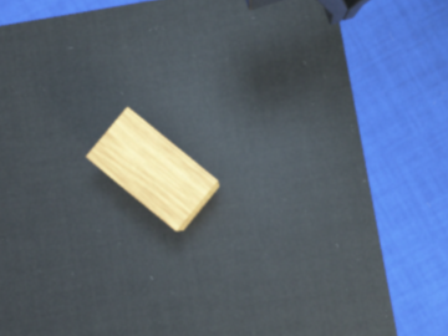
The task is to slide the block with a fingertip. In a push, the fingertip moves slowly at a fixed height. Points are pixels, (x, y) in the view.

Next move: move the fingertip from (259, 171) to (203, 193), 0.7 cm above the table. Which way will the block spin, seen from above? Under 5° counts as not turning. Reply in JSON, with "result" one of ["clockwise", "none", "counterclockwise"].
{"result": "clockwise"}
